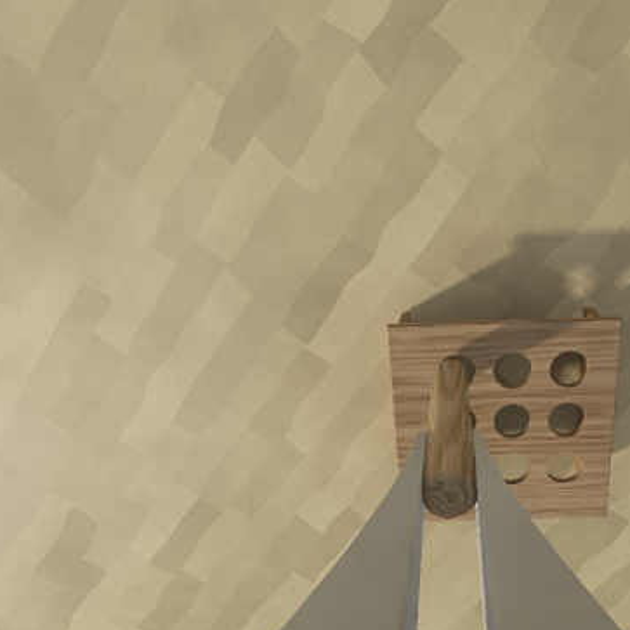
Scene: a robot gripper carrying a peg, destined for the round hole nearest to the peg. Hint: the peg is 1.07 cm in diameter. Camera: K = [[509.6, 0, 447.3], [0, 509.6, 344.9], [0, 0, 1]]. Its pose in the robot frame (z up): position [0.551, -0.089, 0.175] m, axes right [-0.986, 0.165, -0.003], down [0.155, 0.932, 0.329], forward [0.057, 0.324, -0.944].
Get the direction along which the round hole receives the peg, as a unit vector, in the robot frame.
[0.00, 0.00, -1.00]
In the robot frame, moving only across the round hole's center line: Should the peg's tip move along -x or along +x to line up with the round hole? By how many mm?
2.0 mm -x
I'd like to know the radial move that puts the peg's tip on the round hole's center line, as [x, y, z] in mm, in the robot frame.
[-2.0, 1.2, 0.0]
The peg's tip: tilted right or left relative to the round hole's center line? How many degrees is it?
0°
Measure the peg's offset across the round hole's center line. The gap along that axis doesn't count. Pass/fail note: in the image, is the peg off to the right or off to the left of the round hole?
Off to the left
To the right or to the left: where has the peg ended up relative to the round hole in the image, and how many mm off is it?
To the left, 2.1 mm
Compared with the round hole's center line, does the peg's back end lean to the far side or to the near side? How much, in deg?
0°
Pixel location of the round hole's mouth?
(456, 373)
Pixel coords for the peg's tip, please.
(449, 375)
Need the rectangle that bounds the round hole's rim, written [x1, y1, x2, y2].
[436, 354, 476, 390]
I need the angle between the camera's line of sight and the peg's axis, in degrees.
23
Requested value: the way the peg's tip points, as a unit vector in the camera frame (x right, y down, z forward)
[0.00, -0.33, 0.94]
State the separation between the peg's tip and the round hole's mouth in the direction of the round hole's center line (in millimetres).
3.6
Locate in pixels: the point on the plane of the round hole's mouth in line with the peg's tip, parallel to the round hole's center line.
(449, 370)
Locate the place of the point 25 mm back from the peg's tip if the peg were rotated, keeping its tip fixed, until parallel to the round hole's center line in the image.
(449, 411)
